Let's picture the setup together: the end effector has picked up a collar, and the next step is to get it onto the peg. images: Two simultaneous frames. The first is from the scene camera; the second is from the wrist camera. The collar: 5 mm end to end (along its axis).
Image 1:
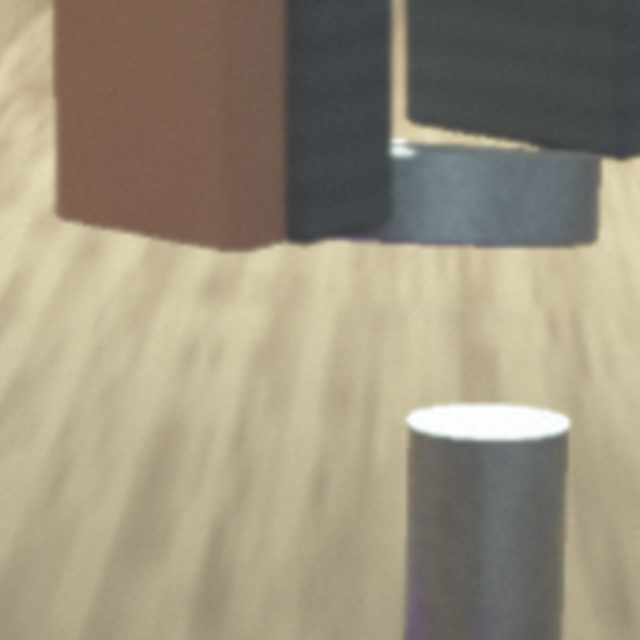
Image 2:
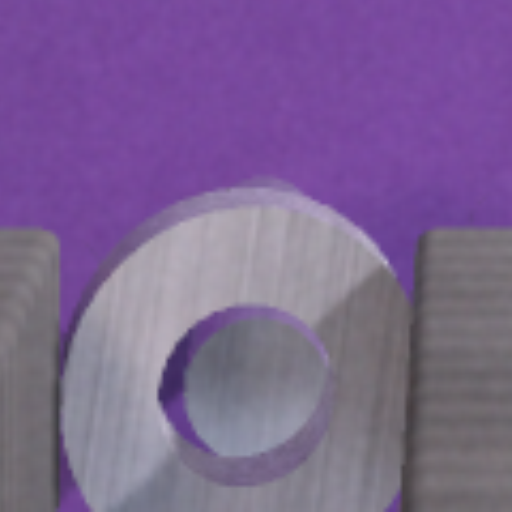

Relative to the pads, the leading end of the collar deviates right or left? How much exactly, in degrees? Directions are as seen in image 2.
9° left
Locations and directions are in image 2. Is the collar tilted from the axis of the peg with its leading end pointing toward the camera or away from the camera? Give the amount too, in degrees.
3° away
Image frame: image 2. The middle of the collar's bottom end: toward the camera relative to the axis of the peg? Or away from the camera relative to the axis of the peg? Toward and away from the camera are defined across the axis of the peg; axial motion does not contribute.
toward
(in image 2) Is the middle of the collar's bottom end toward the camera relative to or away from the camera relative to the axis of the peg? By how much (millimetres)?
4.8 mm toward
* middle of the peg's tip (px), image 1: (488, 421)
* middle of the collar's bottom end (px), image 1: (413, 235)
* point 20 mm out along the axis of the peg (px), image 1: (497, 56)
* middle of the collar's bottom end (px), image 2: (240, 368)
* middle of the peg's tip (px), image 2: (256, 391)
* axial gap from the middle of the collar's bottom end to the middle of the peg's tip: 9.8 mm
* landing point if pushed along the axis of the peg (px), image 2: (243, 310)
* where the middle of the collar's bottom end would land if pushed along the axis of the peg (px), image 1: (409, 411)
